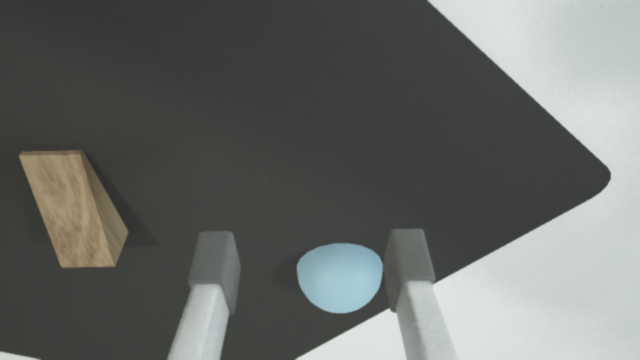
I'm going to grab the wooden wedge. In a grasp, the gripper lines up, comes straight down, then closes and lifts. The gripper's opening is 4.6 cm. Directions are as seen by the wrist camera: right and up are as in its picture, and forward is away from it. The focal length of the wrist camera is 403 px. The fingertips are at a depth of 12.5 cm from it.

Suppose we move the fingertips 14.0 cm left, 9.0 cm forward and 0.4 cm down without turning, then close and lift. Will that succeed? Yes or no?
No

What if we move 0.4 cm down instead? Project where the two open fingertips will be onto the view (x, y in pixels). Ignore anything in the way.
[237, 263] and [386, 261]

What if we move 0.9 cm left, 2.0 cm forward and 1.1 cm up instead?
[224, 208] and [352, 207]
